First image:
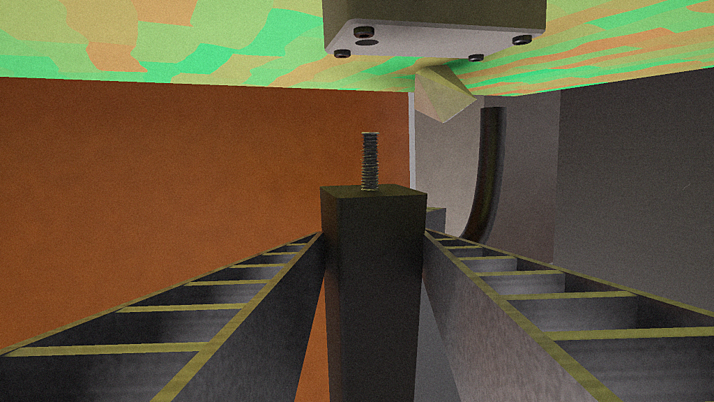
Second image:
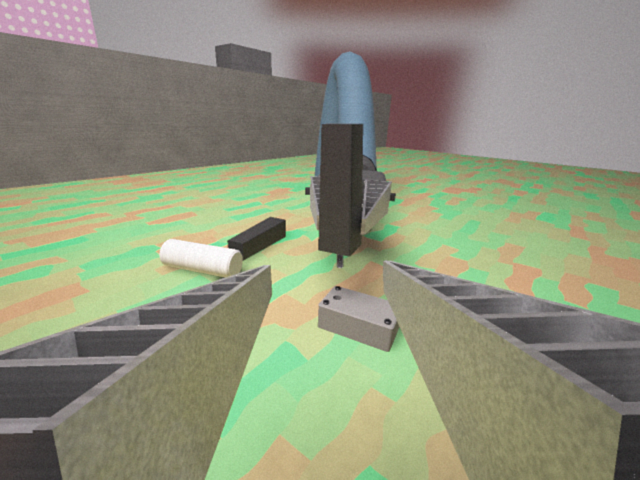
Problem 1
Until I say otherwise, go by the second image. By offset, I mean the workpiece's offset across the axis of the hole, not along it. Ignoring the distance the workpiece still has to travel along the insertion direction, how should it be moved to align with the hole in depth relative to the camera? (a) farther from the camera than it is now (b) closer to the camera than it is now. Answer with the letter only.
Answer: b
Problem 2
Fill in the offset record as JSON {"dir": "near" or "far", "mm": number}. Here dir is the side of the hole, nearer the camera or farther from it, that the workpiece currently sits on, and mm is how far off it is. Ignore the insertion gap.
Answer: {"dir": "far", "mm": 5}
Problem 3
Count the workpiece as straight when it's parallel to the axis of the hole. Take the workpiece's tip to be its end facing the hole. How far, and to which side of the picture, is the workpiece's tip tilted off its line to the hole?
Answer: 2° to the right
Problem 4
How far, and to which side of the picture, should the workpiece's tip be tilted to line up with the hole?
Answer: 2° to the left
